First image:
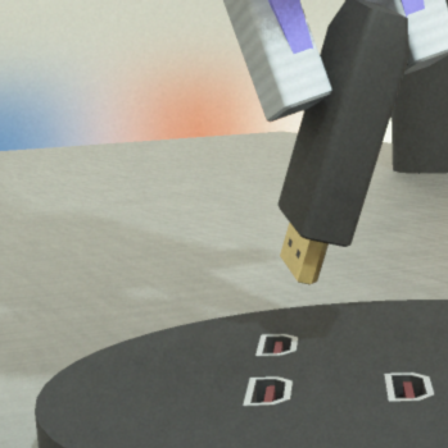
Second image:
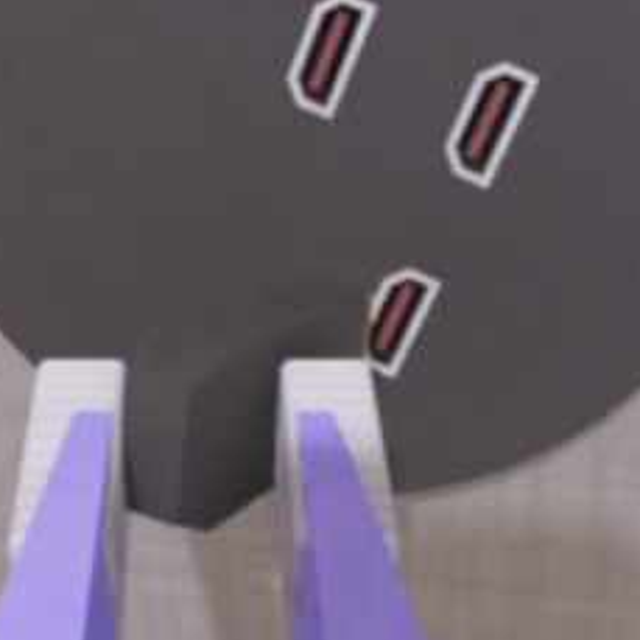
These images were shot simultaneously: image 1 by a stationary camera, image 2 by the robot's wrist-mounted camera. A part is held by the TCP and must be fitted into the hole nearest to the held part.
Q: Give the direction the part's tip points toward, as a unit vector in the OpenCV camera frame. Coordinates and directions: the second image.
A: [0.50, -0.26, 0.82]
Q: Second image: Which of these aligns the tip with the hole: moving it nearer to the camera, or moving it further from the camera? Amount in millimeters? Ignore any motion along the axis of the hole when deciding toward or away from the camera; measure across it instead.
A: 2 mm further
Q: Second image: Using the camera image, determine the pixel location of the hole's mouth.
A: (393, 320)
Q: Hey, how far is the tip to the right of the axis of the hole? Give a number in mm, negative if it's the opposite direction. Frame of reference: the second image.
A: -5
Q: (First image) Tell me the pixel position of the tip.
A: (299, 271)
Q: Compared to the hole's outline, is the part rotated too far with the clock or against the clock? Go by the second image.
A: against
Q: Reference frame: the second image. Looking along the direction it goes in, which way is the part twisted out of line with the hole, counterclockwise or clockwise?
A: It's twisted 17° counterclockwise out of line.
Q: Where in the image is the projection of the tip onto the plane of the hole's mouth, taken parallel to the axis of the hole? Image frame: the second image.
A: (367, 300)
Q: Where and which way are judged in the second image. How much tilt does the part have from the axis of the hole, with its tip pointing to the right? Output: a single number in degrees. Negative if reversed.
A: 17
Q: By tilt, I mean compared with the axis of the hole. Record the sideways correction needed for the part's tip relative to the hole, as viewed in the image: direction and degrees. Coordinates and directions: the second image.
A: Left, 17°
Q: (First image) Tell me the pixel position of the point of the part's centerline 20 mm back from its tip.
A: (329, 170)
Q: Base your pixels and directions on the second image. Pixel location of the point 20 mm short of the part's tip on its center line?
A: (287, 376)
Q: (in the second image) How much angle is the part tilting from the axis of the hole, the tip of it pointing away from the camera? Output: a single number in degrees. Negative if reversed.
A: 9
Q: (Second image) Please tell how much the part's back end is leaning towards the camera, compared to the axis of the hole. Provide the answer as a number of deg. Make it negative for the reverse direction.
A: 9
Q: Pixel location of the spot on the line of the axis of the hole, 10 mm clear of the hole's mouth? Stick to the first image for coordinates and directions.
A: (275, 293)
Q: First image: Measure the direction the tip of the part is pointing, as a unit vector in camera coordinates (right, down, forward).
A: [-0.26, 0.89, 0.37]
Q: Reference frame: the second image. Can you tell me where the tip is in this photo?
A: (352, 342)
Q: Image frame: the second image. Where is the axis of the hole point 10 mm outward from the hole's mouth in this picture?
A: (385, 350)
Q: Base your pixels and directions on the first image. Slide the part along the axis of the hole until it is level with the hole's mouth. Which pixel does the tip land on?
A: (302, 345)
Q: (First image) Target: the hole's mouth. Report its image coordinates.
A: (277, 344)
